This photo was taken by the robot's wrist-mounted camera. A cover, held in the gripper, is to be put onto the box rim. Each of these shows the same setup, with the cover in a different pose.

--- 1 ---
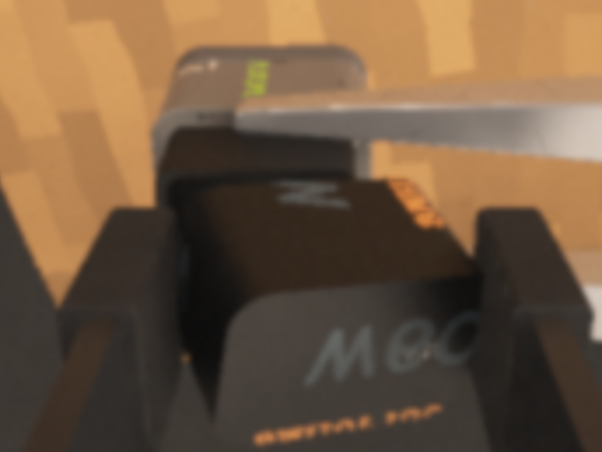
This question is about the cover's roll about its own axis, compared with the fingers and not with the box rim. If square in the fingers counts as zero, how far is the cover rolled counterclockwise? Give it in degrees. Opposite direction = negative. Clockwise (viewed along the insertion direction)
-10.9
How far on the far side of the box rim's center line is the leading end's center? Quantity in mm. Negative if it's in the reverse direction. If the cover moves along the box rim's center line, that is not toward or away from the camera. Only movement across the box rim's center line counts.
-5.0
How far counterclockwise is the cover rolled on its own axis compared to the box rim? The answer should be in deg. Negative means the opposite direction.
-9.5
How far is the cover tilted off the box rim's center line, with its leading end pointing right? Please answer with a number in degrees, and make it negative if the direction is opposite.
-21.4
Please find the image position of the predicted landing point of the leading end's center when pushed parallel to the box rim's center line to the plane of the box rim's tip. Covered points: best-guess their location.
(299, 208)

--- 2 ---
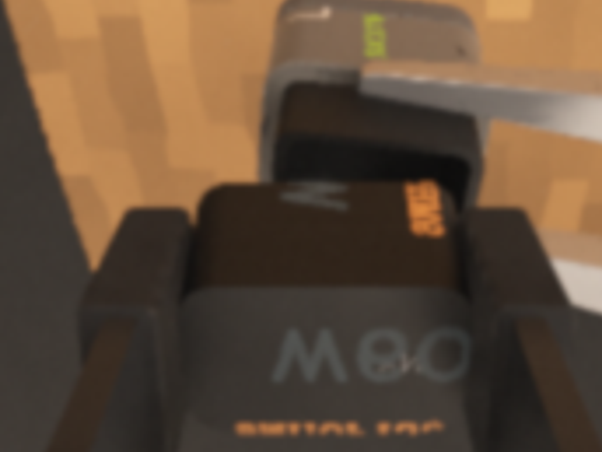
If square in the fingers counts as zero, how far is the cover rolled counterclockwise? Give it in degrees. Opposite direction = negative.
0.0
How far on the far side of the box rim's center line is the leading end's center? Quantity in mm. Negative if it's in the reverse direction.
+2.6
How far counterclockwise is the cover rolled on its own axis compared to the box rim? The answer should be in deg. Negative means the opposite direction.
+5.6
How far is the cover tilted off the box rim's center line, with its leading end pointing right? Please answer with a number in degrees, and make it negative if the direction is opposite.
-2.1
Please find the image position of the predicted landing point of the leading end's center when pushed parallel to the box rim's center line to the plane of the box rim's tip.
(328, 211)

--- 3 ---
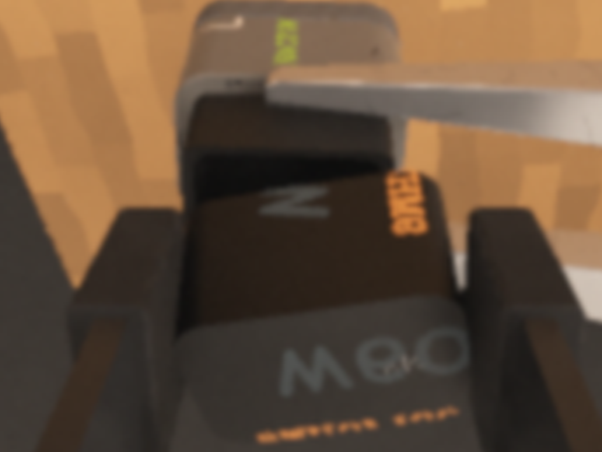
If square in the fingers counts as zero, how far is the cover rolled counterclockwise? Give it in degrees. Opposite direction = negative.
+10.1
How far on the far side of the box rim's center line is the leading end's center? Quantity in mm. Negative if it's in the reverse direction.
+1.2
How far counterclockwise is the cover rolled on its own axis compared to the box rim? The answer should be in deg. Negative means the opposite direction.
+12.7
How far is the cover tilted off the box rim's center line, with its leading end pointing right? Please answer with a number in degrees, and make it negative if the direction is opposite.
-2.4
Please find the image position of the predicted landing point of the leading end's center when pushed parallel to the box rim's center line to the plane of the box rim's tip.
(322, 215)

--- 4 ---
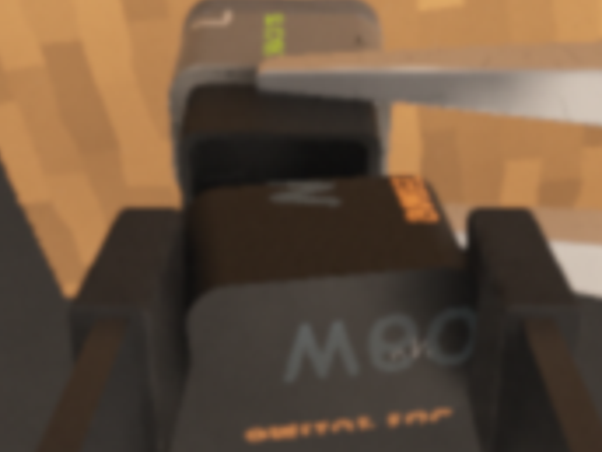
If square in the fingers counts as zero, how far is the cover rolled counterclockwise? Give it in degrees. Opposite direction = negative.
+0.2
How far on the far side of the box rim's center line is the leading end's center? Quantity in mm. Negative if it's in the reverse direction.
+1.0
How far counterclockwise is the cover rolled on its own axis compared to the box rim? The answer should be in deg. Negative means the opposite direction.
+1.7
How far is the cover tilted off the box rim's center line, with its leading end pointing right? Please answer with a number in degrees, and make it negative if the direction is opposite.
-6.5
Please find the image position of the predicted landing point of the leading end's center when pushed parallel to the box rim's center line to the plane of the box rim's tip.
(310, 195)

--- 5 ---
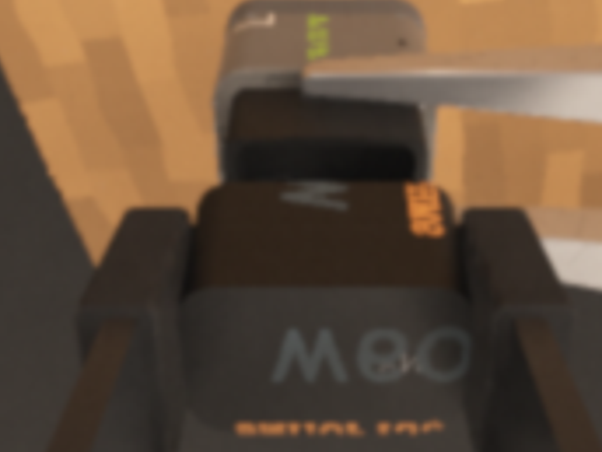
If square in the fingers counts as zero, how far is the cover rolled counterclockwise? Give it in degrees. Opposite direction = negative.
0.0
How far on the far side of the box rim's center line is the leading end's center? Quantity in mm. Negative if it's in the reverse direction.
0.0
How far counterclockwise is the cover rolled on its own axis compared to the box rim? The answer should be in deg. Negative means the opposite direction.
0.0
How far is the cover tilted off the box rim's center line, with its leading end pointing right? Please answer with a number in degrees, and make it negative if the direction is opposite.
0.0
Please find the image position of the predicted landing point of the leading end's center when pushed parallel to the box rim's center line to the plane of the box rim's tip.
(325, 195)

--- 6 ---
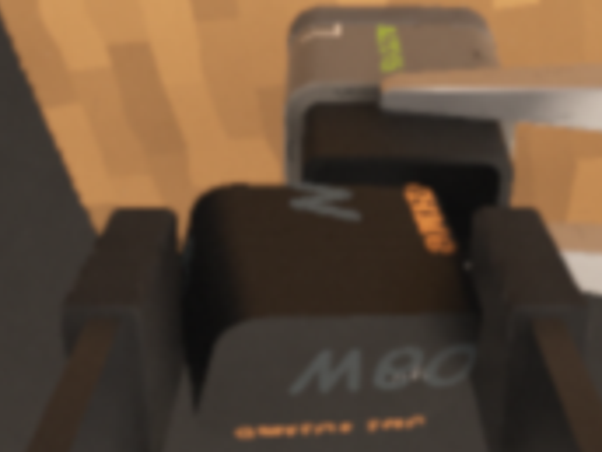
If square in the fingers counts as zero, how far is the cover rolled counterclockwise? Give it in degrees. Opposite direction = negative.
-14.7
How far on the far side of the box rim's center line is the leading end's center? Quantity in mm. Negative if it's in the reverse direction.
-1.3
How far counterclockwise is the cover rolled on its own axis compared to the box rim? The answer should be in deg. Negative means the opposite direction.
-13.5
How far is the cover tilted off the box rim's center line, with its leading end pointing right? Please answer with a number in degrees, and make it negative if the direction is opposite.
-12.3
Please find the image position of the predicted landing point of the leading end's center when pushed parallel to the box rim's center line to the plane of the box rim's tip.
(306, 213)
